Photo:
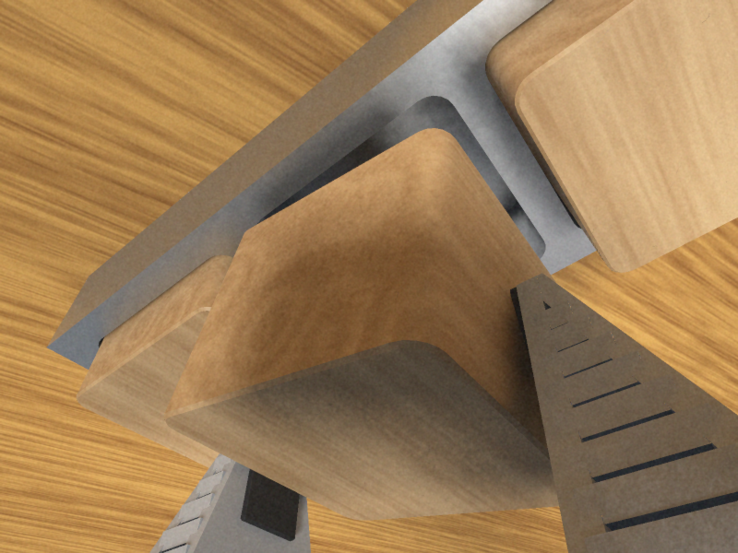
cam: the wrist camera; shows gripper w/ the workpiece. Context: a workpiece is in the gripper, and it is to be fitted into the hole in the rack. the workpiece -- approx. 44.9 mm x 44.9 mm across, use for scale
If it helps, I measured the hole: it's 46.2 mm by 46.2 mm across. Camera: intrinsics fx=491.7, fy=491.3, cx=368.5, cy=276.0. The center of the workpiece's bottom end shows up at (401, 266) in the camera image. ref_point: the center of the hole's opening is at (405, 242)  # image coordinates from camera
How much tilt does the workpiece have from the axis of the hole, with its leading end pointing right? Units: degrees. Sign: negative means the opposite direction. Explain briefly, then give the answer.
Leading end at (401, 266)
30 mm back along its center line: (382, 415)
If it were straight, that would be at (424, 400)
The difference has a component of 45.0 px left
At about 6.92 px/mm, that's 45.0 / 6.92 = 6.5 mm
Its tail end leans asin(6.5 / 30) = 13° that way, so its leading end points right
=> +13

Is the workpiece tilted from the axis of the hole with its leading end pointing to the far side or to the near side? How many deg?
near side, 7°

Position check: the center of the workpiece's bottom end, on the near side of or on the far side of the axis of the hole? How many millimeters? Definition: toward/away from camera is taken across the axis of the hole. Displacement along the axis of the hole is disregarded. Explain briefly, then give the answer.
Leading end at (401, 266), hole at (405, 242)
Gap along the axis ≈ 11.5 mm
Pushed straight in, it lands at (396, 231)
Its miss has a component of 12.1 px to the near side
Scale that way ≈ 3.91 px/mm
Offset = 12.1 / 3.91 = 3.1 mm
=> near side, 3.1 mm

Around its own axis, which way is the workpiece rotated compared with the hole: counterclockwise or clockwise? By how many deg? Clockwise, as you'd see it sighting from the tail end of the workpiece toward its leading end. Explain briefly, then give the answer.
Across its leading end, its midline runs from (317, 301) to (511, 222)
Matched to the hole, that would run from (317, 301) to (511, 222)
So it's rolled about 0°
=> 0°

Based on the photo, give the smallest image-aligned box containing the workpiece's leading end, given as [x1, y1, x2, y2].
[239, 121, 564, 353]

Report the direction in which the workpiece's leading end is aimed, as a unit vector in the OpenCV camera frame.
[0.14, -0.74, 0.65]

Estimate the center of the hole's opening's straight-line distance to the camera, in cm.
10.3 cm

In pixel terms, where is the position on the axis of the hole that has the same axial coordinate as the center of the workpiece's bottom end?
(412, 277)

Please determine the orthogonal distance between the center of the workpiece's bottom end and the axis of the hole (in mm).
3.4 mm
